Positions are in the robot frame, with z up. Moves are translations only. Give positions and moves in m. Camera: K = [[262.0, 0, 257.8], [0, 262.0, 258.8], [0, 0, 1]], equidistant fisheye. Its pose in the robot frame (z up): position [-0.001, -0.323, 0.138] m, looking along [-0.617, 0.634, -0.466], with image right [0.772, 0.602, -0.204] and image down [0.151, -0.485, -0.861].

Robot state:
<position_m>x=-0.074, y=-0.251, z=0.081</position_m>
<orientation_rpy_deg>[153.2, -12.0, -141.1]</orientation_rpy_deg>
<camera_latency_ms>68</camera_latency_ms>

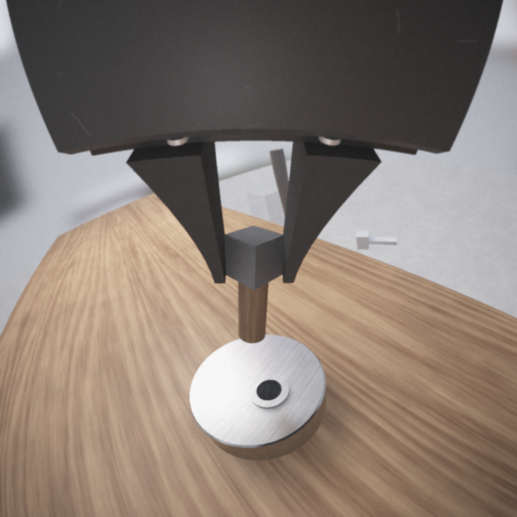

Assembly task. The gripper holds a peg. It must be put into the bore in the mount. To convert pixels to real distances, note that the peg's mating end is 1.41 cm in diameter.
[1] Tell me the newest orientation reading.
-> [153.2, -12.0, -141.1]
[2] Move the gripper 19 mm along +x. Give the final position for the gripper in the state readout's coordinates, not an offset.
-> x=-0.055, y=-0.251, z=0.081
